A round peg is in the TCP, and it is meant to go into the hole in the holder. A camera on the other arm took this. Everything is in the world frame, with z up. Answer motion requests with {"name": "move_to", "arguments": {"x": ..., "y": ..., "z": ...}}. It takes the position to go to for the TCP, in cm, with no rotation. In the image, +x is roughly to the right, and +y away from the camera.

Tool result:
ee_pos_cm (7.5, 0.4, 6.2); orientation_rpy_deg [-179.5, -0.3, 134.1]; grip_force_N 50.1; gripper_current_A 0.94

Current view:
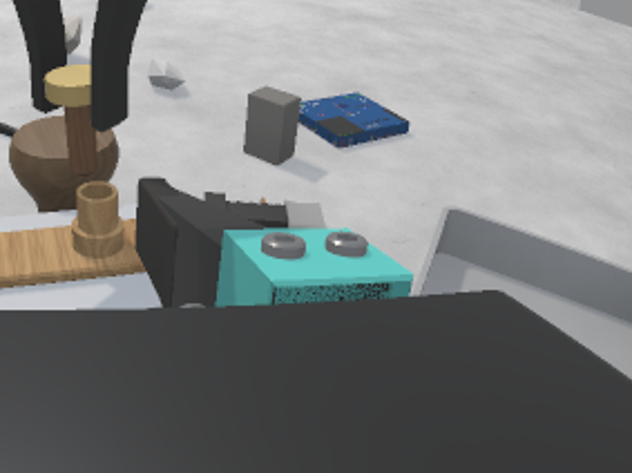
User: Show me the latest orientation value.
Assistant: [-179.5, -0.3, 134.1]
